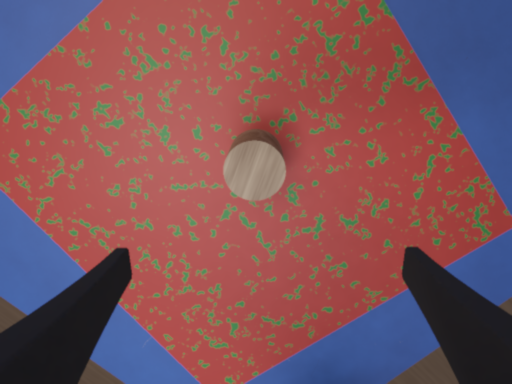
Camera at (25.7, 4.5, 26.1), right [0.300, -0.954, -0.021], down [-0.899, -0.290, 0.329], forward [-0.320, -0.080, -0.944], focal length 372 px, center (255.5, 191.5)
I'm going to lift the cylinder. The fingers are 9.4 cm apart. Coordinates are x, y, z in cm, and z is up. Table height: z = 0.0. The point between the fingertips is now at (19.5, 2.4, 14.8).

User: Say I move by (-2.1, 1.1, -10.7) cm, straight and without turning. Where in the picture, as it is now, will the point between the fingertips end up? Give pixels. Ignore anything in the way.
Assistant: (238, 199)

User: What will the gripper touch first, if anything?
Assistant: Nothing

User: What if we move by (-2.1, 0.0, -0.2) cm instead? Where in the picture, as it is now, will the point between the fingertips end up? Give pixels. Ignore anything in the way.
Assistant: (248, 306)

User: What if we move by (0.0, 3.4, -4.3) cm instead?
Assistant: (192, 192)

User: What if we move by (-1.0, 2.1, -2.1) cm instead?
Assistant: (207, 243)

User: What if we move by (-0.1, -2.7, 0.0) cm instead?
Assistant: (336, 286)
